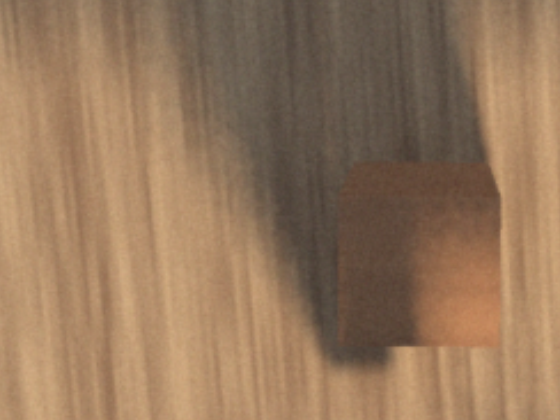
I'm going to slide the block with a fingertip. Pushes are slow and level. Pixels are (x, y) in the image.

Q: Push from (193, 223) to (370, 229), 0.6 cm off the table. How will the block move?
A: It slides along with almost no turn.
